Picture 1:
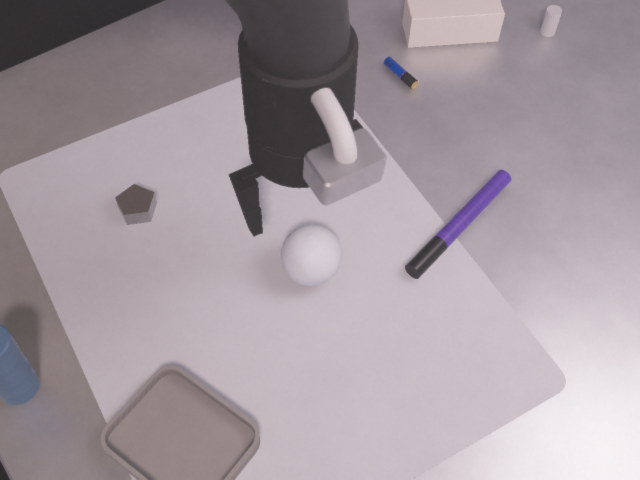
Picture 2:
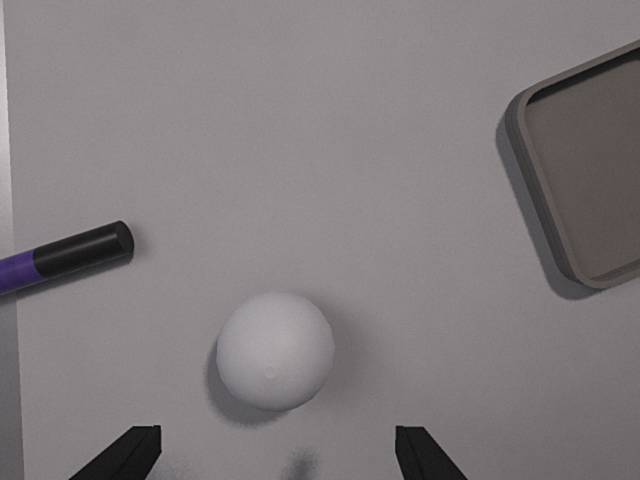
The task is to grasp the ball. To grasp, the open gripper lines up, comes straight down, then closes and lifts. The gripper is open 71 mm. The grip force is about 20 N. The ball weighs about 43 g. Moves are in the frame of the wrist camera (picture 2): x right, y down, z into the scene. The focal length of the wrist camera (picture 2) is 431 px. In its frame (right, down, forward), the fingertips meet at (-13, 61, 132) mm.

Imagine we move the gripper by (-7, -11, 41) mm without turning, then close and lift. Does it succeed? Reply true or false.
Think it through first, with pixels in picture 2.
Open fingertips: (180, 365) and (358, 365)
Their height above the table: 45 mm
Way in: clear.
The fingers overlap it by 7 mm from their tips.
They meet a corner or a slope.
That's too steep for friction to hold.
Answer: false
